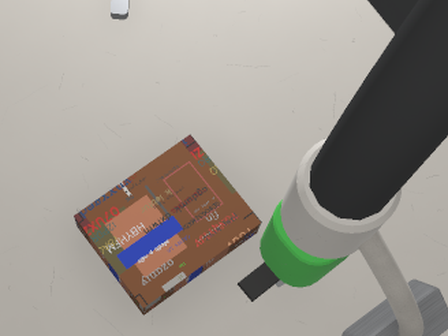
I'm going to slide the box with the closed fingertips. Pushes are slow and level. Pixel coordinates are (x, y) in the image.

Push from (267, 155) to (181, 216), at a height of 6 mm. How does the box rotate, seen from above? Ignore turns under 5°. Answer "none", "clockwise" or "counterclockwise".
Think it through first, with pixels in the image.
In the image, it goes mostly left.
The center of mass is at (167, 224).
The push's line passes through the center of mass.
Pushing left, through the center of mass, slides it with almost no turn.
Answer: none
